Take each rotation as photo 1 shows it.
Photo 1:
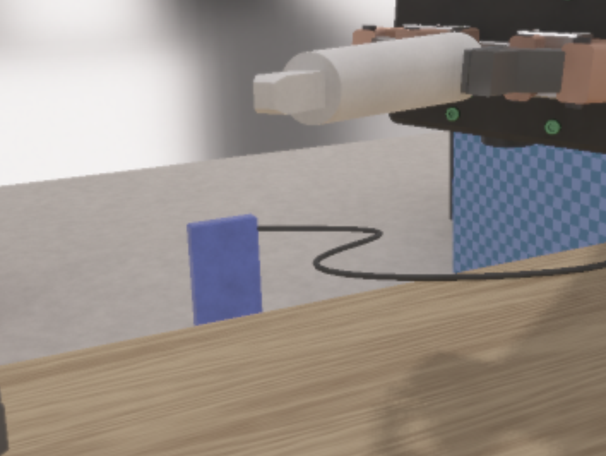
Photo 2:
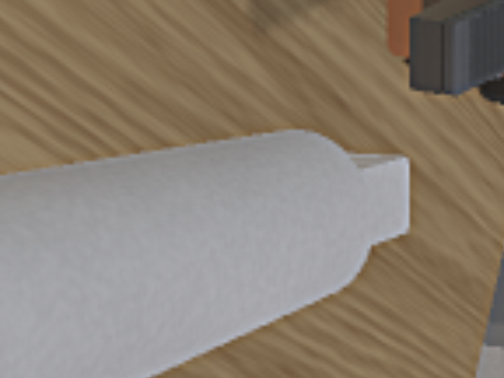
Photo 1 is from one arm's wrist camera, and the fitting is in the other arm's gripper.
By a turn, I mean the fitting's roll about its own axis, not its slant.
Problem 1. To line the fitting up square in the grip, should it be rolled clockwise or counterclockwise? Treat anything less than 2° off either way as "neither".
clockwise
